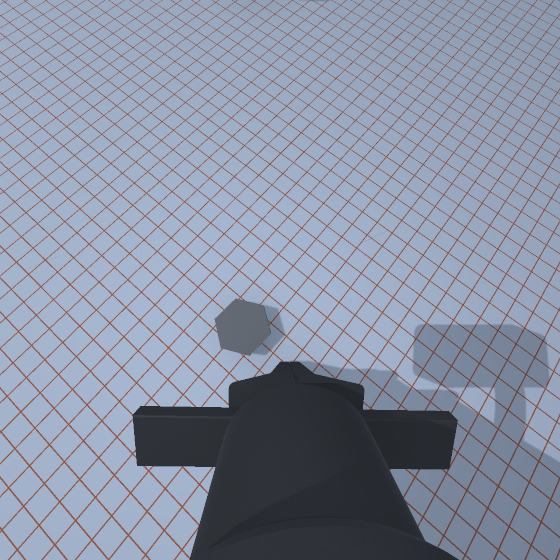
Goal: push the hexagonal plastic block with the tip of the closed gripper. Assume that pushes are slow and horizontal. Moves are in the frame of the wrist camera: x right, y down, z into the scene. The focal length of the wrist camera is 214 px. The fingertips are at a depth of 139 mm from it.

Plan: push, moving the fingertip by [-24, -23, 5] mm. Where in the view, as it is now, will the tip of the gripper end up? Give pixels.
[253, 335]

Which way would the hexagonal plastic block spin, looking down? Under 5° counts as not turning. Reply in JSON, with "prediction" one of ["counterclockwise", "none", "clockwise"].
{"prediction": "none"}

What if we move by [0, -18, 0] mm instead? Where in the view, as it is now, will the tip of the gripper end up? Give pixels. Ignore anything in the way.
[289, 344]

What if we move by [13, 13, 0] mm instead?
[308, 393]

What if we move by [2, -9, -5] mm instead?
[292, 361]
